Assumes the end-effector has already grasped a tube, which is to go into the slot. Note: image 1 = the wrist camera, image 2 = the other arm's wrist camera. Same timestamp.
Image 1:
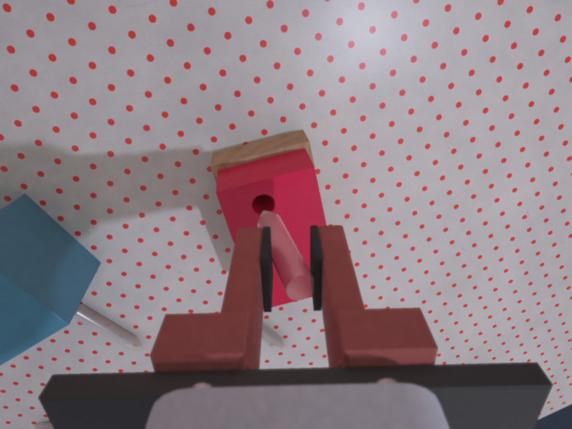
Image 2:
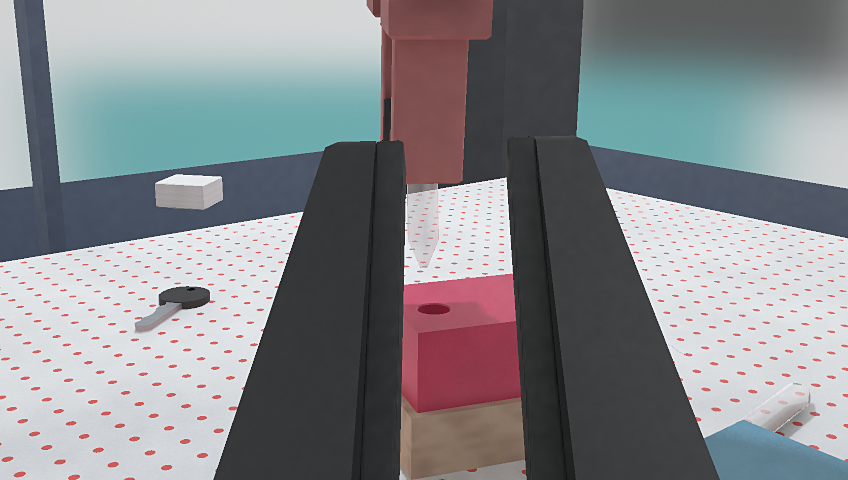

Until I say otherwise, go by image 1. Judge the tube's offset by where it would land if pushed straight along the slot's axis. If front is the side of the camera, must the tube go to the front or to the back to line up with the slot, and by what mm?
To the back, 3.2 mm.

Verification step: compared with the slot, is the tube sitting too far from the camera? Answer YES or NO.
NO

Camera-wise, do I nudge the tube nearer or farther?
farther

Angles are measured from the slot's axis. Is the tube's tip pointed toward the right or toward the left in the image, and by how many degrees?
Toward the left, 8.8°

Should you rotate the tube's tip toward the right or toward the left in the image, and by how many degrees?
Toward the right, 8.8°
